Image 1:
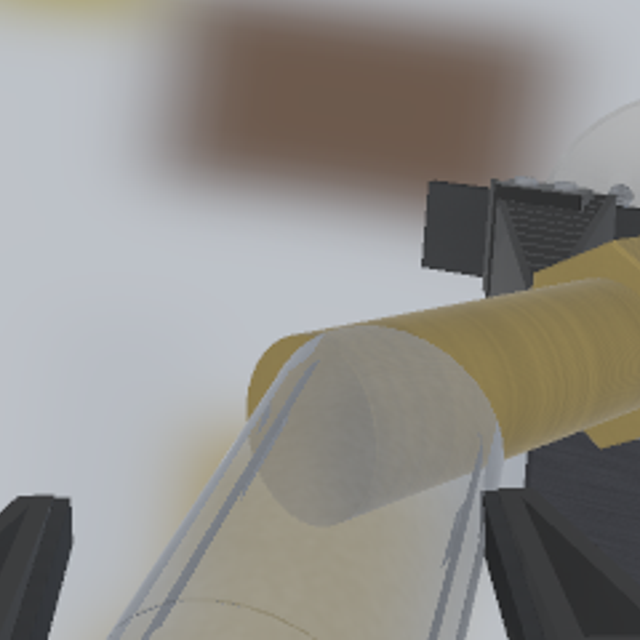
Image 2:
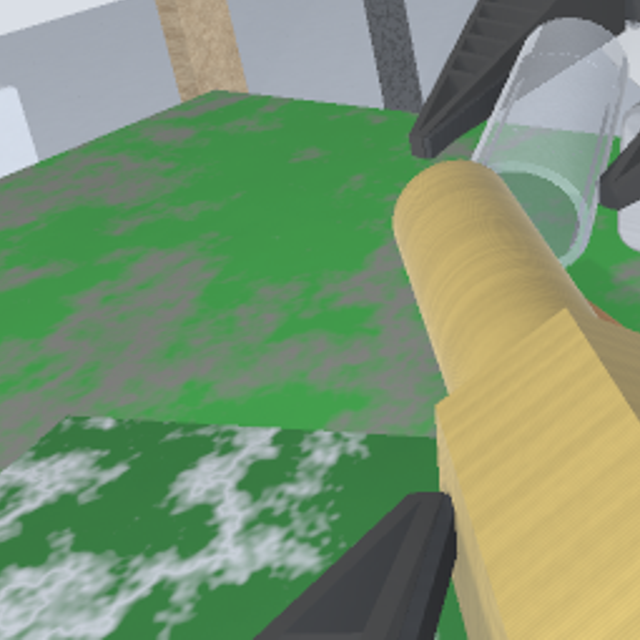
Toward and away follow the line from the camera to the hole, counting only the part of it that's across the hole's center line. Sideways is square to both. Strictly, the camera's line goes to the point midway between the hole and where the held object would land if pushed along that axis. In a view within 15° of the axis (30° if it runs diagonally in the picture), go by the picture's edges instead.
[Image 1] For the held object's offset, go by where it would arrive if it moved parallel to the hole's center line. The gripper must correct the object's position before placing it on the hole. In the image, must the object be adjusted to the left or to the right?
To the right

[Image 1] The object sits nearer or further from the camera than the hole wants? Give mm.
Further, 7 mm.

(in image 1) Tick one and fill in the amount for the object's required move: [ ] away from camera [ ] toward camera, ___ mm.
Toward camera, 7 mm

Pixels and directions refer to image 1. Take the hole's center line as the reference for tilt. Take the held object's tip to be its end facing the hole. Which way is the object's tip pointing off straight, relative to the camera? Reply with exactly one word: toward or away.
toward

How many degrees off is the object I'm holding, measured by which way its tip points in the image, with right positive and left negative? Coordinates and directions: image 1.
-30.3°

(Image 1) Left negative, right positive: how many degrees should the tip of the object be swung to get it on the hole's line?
30.3°
